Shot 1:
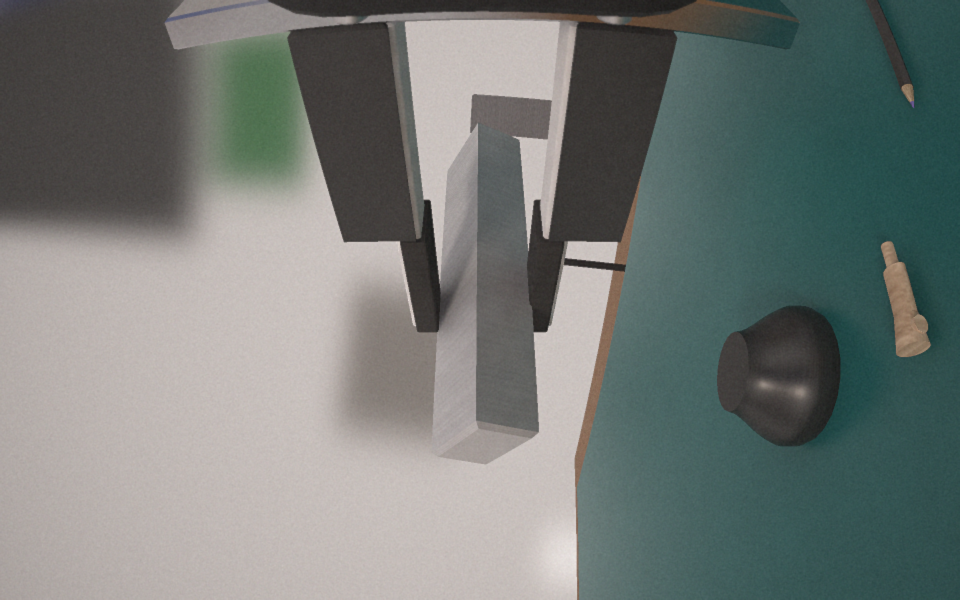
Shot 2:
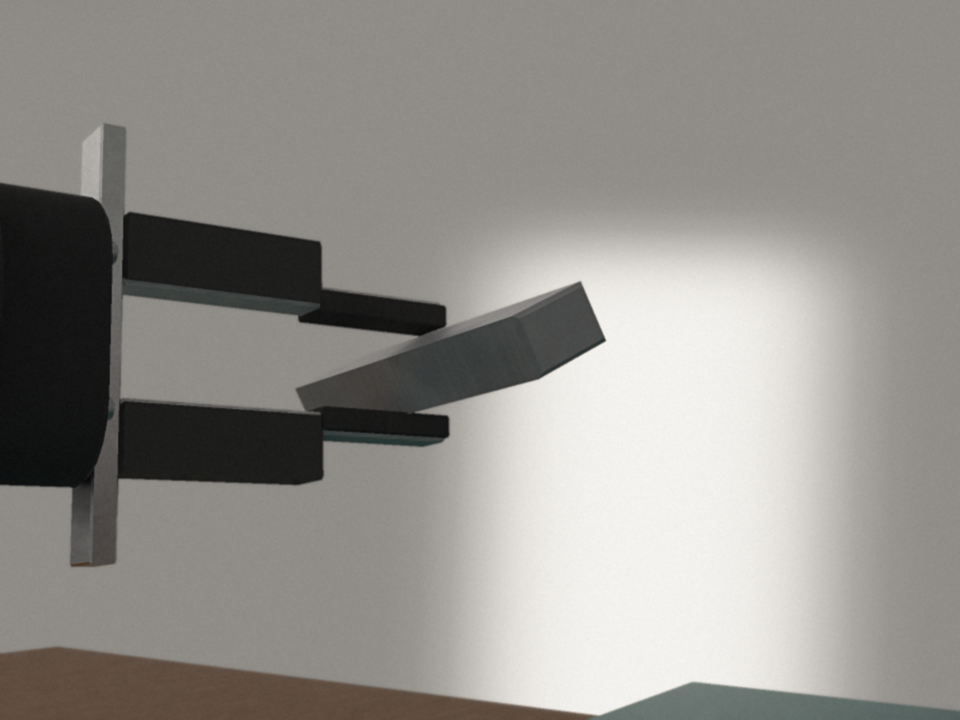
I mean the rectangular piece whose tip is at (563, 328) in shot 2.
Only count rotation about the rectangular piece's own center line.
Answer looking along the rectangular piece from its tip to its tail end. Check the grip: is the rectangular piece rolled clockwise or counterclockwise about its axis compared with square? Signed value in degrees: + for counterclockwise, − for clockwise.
27
